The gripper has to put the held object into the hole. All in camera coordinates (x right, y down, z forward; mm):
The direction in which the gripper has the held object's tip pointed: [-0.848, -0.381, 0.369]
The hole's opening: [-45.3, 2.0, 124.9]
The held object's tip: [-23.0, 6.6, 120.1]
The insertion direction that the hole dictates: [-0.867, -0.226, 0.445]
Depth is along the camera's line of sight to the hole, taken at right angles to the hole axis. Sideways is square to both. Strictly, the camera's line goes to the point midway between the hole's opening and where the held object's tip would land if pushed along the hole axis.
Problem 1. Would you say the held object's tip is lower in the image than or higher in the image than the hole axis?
higher
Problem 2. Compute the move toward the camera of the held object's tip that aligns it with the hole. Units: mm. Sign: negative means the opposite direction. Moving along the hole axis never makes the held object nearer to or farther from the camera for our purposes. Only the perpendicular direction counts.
+5.6
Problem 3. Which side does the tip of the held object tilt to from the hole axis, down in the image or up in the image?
up
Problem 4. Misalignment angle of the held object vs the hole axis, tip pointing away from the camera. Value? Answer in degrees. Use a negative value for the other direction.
-5.6
